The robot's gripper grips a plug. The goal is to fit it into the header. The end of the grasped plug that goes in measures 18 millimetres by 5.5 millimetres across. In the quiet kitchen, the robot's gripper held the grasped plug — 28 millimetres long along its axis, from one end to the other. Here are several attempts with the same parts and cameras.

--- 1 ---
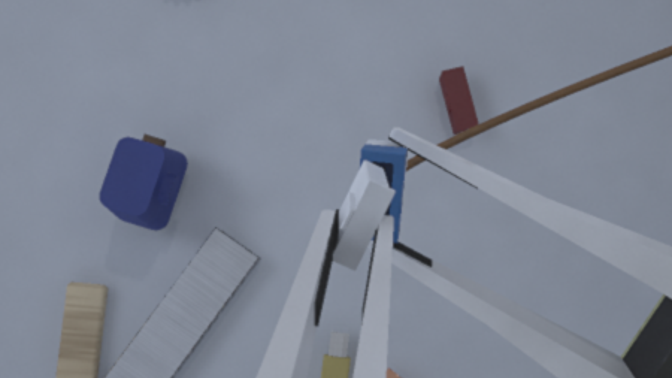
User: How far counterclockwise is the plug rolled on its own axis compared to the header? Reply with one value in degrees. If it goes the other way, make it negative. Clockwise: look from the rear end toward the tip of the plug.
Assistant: -22
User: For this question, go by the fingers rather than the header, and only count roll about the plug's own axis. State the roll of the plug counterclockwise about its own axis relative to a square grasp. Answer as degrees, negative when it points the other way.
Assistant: -22
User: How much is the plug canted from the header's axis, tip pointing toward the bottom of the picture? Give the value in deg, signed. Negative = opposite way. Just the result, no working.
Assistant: -3
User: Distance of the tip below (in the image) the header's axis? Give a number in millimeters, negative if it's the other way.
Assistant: -2.2
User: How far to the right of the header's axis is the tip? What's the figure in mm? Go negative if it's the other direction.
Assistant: -4.5
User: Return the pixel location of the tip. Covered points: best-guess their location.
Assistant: (358, 196)

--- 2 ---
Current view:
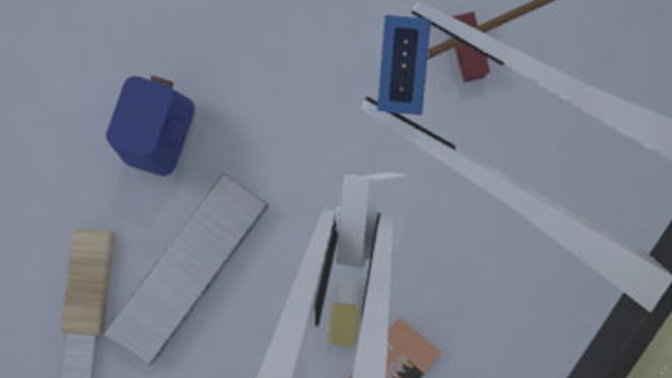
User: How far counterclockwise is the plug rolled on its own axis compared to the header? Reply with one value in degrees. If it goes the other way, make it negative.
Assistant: 0
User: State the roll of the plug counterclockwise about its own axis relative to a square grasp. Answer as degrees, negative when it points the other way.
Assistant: -1
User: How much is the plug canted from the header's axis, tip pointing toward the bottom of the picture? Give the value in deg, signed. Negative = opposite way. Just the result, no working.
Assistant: +6
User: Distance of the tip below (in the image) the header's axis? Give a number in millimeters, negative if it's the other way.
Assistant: +34.9
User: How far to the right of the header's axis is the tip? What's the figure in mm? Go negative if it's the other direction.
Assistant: -1.7
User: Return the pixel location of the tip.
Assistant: (394, 209)

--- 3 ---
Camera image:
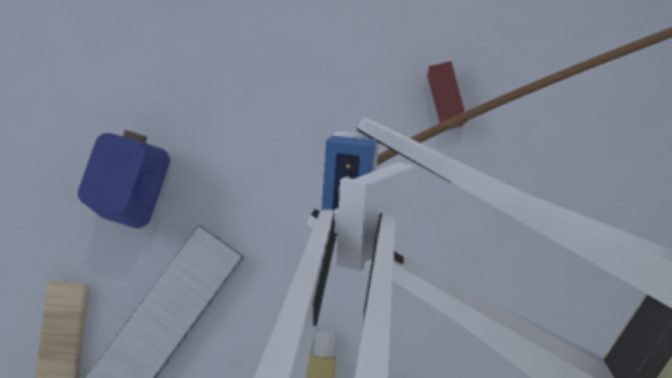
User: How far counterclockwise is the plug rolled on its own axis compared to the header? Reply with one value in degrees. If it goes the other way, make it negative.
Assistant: 0
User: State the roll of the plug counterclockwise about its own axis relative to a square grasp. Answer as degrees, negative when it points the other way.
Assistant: +1
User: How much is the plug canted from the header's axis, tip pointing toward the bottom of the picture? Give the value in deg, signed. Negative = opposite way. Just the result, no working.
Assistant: -2
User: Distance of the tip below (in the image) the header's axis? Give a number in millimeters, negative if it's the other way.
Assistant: +1.5
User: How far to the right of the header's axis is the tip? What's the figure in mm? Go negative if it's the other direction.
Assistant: +15.0
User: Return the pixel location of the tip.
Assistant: (404, 199)

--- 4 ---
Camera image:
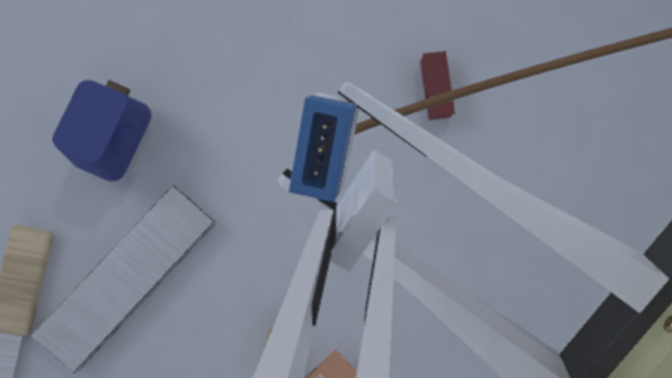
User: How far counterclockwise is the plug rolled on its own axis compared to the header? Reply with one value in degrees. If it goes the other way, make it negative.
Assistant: -21
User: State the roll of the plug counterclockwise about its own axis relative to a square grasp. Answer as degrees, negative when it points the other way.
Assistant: -28
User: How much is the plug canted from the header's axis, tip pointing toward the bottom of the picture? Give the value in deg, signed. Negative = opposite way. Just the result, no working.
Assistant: -12
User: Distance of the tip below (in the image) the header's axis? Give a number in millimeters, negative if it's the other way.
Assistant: +7.9
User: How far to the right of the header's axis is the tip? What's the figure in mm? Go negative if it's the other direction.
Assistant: +11.3
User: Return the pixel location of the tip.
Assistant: (364, 183)

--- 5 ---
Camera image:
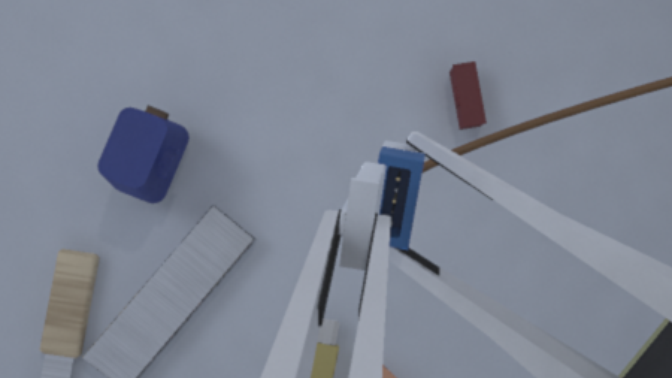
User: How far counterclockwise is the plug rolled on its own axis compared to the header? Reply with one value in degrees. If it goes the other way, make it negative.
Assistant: +1
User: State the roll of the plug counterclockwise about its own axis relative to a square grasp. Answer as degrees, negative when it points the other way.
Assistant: -4
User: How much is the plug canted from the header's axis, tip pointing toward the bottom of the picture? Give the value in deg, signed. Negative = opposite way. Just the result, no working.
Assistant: 0
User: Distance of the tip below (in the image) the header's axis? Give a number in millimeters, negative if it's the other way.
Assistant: -2.4
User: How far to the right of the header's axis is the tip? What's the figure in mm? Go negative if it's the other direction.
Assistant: -5.6
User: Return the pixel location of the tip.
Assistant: (370, 198)

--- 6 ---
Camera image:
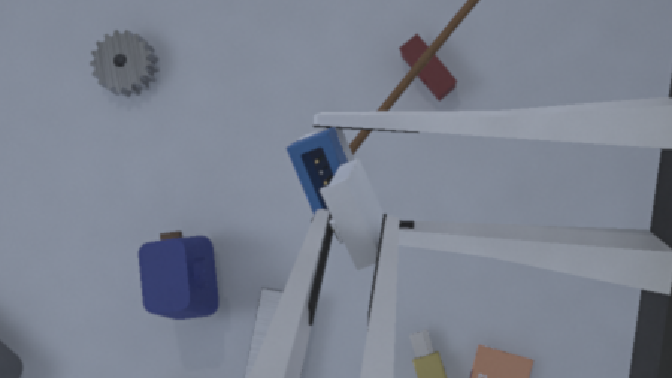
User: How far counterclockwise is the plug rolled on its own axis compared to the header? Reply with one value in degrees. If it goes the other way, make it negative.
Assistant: +2
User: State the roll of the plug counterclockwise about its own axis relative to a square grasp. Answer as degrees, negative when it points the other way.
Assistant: +28
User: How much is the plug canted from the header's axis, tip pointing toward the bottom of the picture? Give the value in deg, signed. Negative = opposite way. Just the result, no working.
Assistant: -2
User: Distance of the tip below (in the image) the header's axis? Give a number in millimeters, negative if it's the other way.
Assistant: +1.6
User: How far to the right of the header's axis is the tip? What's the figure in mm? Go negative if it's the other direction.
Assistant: +10.6
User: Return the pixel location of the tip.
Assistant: (363, 194)

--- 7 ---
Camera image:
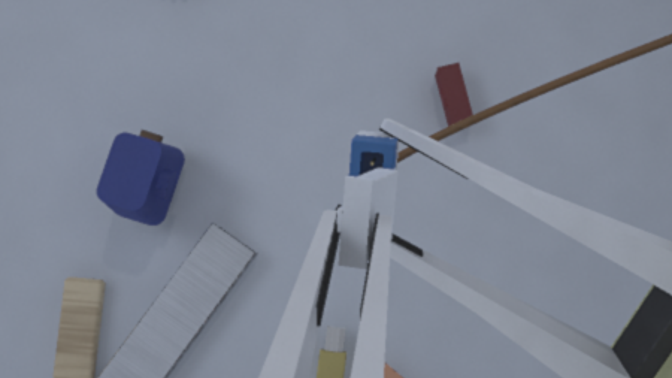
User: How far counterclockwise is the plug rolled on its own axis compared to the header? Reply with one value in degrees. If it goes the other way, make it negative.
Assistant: 0
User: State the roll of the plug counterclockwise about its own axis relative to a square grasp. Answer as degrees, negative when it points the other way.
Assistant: 0
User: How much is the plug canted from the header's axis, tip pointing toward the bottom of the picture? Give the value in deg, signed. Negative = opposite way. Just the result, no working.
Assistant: +3
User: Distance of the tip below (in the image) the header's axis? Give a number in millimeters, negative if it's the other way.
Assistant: +2.1
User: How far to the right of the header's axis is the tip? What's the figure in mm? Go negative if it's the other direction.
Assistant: +4.8
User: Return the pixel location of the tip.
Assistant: (384, 204)

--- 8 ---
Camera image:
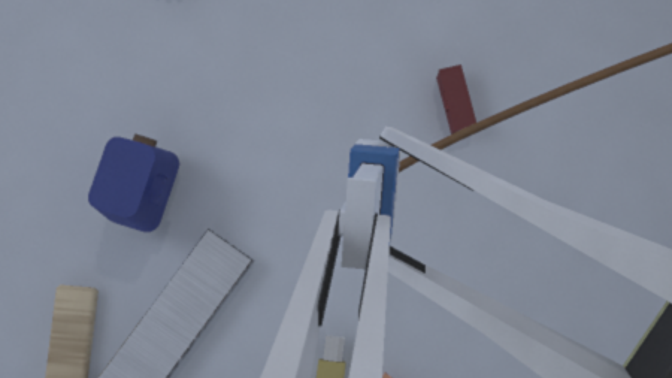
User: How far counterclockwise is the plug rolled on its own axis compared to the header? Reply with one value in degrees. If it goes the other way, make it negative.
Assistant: 0
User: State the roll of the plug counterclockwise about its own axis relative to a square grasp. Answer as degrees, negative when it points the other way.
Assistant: 0
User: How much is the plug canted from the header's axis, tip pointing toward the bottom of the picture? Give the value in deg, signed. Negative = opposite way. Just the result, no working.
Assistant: 0
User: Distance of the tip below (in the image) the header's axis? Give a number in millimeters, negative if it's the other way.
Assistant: 0.0
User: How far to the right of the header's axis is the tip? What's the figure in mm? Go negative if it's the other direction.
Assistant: 0.0
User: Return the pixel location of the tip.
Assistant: (369, 199)
